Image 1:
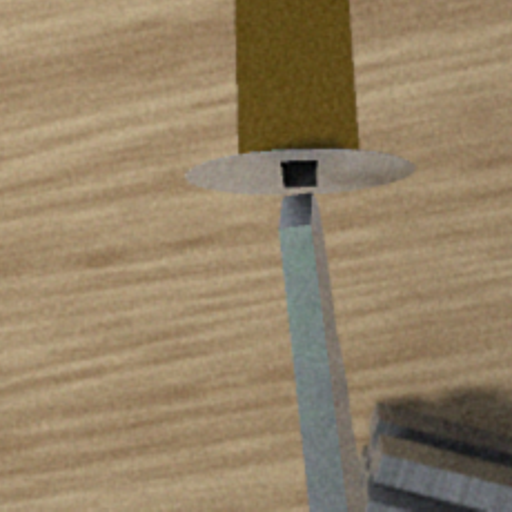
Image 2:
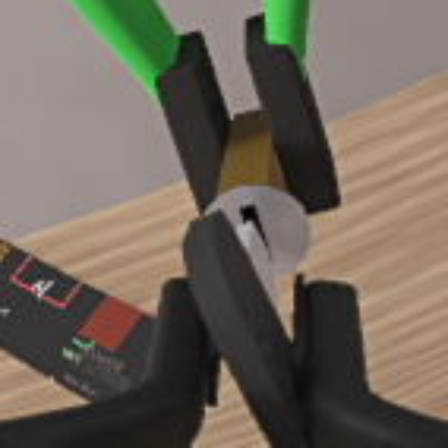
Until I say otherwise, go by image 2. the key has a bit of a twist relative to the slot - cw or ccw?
ccw

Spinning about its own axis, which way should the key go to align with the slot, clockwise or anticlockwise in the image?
It should go clockwise.

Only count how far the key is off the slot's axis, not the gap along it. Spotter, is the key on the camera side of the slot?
No

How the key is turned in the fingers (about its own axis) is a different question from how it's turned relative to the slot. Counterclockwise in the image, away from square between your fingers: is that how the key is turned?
Yes

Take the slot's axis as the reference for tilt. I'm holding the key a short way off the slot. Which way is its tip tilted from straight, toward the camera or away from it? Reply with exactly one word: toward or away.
away

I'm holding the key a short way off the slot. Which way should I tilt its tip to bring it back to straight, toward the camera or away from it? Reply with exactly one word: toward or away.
toward
